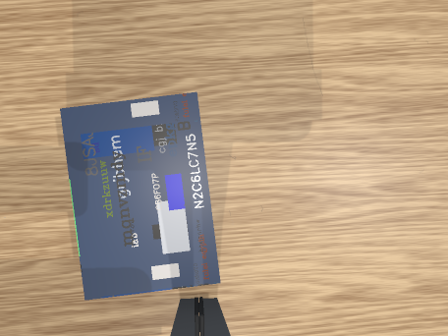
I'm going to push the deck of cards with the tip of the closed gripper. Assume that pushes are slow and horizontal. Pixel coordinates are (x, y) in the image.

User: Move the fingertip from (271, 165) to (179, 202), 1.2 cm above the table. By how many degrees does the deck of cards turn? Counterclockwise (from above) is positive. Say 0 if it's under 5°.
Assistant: -8
